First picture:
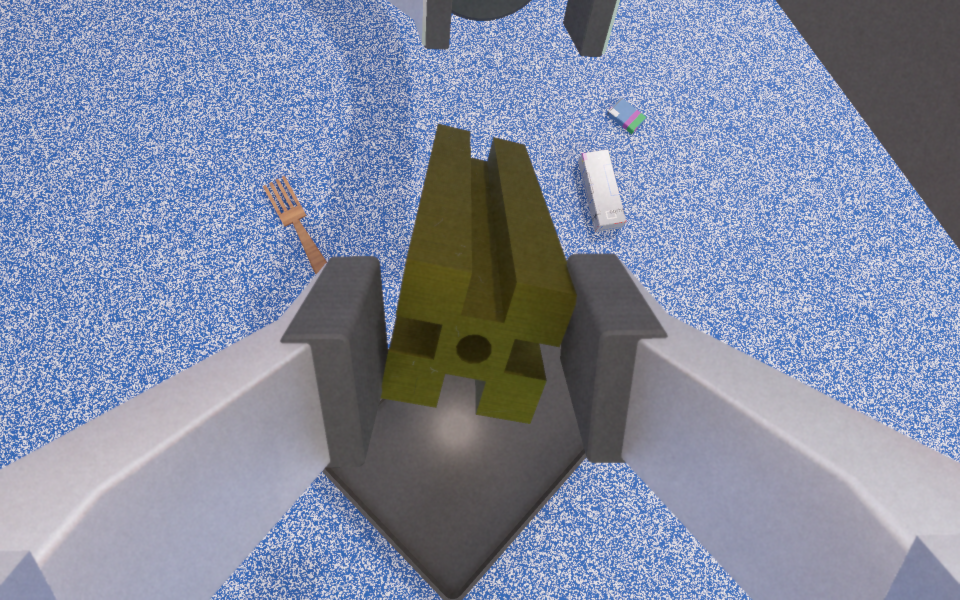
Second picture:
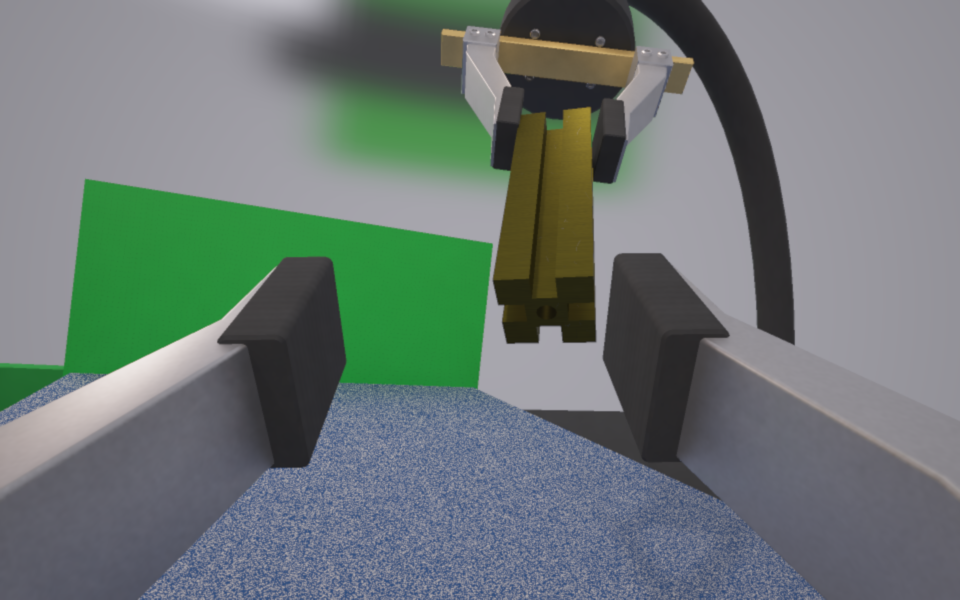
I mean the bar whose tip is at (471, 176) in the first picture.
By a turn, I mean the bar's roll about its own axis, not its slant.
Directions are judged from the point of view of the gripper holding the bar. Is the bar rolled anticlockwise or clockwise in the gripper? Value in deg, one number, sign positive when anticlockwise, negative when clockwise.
-14

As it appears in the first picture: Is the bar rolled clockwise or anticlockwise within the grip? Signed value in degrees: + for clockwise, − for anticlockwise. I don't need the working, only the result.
14

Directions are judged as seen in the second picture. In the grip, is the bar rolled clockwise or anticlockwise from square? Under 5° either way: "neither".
Anticlockwise

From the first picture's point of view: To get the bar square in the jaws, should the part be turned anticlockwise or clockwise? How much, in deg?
Anticlockwise, 14°
